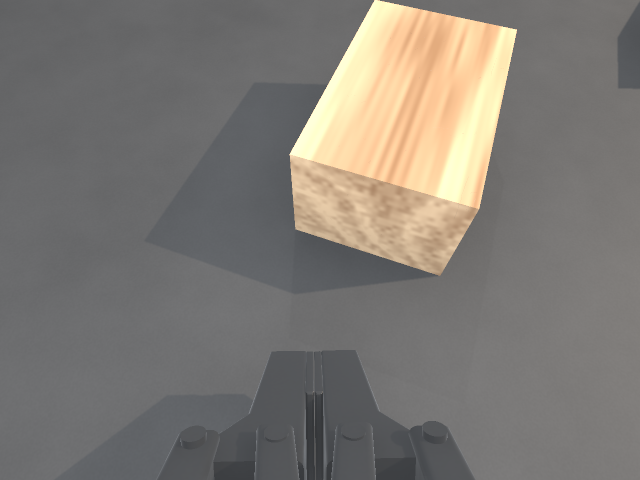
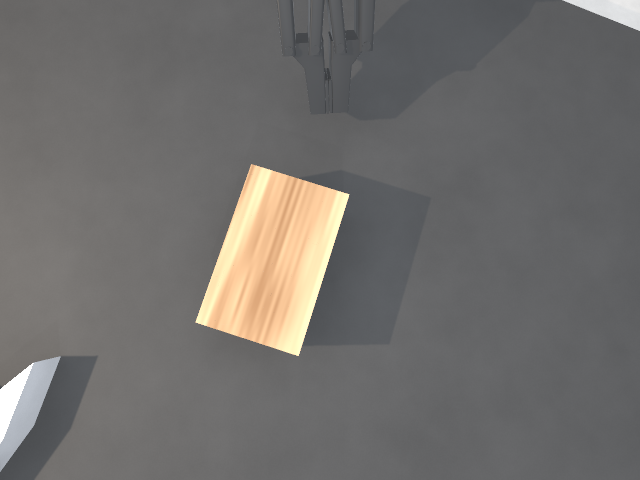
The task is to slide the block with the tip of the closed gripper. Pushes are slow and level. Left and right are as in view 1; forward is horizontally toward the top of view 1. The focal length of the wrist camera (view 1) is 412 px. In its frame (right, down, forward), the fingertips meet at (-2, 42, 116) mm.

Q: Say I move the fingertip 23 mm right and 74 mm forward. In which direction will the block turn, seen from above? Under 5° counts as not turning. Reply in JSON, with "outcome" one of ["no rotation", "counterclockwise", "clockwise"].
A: {"outcome": "no rotation"}

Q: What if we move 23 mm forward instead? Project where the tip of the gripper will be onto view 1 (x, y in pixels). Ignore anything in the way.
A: (314, 313)
